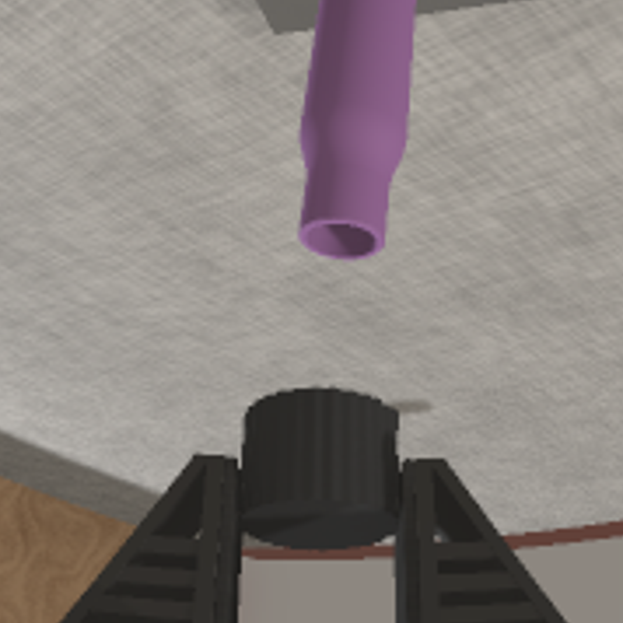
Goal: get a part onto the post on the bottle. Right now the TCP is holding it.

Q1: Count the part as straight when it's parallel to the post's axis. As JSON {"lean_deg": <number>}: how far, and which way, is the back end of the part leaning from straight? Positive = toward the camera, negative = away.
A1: {"lean_deg": 8.9}

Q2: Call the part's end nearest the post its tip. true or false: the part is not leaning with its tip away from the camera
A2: false

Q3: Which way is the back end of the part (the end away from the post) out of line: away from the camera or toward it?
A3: Toward it

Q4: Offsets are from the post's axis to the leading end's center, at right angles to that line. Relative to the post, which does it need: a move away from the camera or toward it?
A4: away

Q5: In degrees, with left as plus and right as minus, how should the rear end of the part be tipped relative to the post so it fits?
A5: +5.1°
